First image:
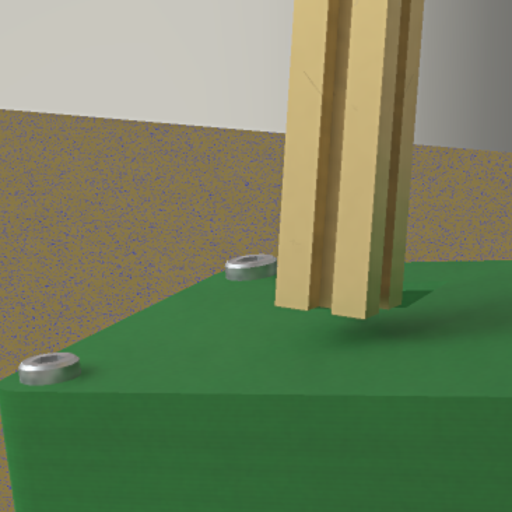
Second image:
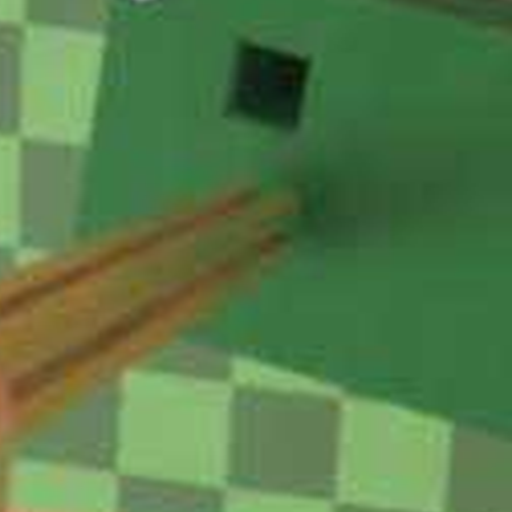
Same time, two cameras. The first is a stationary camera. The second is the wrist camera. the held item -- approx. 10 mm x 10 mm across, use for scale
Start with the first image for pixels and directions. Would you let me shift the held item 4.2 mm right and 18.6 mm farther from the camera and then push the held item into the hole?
Not yet. Tilt the held item's back end 10° left, pivoting on its tip. Then make that move, and slide it straight in.
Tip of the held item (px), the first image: (338, 304)
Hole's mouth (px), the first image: (376, 294)
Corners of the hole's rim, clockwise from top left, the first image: (313, 306), (352, 284), (439, 283), (402, 305)
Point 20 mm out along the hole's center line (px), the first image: (357, 117)
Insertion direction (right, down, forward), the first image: [0.12, 0.97, 0.23]
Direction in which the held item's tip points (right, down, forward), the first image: [-0.05, 0.97, 0.22]
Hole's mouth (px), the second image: (268, 86)
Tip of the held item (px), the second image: (261, 222)
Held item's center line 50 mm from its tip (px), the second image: (102, 305)
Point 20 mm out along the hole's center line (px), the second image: (192, 106)
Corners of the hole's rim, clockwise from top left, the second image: (240, 41), (309, 59), (296, 132), (228, 113)
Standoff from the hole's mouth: 3.3 mm
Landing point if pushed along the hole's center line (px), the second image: (273, 216)
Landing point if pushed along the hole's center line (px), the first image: (342, 336)
